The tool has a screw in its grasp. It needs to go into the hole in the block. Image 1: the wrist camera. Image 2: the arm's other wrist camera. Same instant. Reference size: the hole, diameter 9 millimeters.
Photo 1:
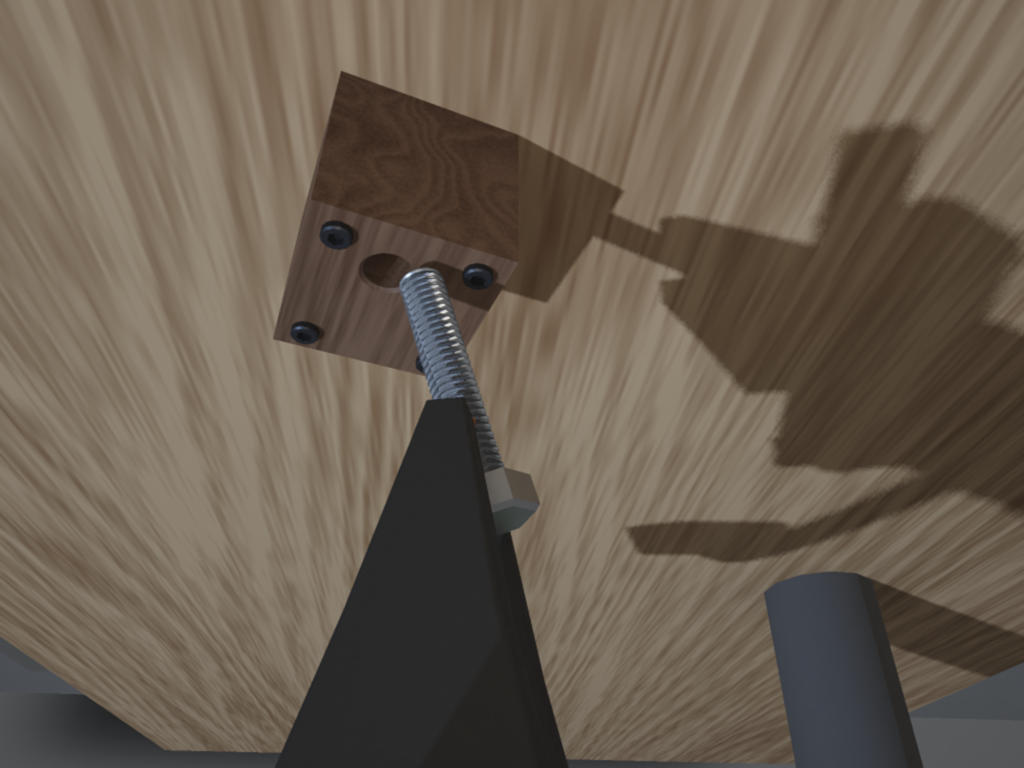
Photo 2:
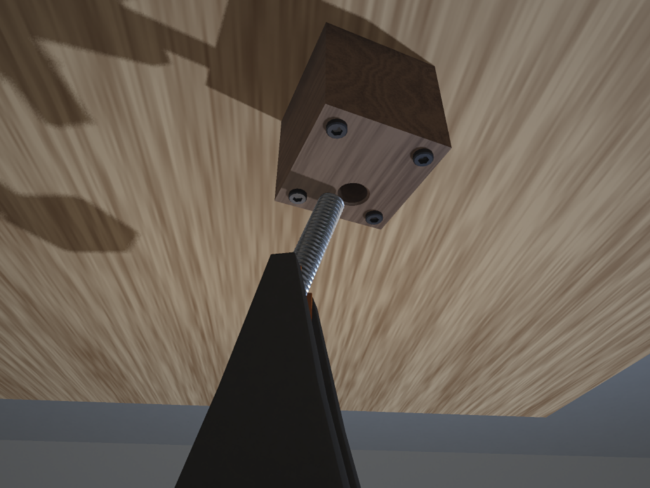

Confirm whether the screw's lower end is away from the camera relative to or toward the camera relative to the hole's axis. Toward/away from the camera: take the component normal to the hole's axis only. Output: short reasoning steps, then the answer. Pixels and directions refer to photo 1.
Photo 1: tip at (420, 280), hole at (387, 273)
Photo 2: tip at (331, 202), hole at (352, 194)
Let g be the gap along the axis, d the offset away from photo 1's camera, and s the offset to the right in photo 1
s ≈ 5.9 mm
In photo 1 it looks 0.3 mm out along the axis: 0.74 g + 0.68 d - 0.02 s = 0.3
In photo 2 it looks 1.9 mm out along the axis: 0.76 g - 0.63 d - 0.17 s = 1.9
Solving: g = 2.3 mm, d = -1.9 mm
So: toward

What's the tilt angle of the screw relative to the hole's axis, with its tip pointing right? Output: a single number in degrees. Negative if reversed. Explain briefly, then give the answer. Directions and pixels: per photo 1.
Tip at (420, 280)
30 mm back along its center line: (465, 427)
If it were straight, that would be at (405, 424)
The difference has a component of 60.6 px right
At about 6.42 px/mm, that's 60.6 / 6.42 = 9.4 mm
Its rear end leans asin(9.4 / 30) = 18° that way, so its tip points left
So: -18

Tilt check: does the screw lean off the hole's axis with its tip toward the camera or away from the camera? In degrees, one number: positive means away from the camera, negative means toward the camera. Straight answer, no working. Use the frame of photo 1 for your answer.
-2

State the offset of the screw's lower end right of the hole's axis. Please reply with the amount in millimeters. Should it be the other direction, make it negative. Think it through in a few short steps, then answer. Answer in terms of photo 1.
Tip at (420, 280), hole at (387, 273)
Gap along the axis ≈ 2.3 mm
Pushed straight in, it lands at (421, 271)
Its miss has a component of 33.4 px right
Scale that way ≈ 5.66 px/mm
Offset = 33.4 / 5.66 = 5.9 mm
So: 5.9
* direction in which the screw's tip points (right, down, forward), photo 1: [-0.30, -0.83, 0.47]
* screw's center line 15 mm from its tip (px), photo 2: (315, 238)
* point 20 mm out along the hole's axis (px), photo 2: (354, 250)
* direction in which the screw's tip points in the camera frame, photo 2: [0.30, -0.71, 0.63]
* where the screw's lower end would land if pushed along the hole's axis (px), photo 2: (331, 196)

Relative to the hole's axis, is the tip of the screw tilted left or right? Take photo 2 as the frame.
right
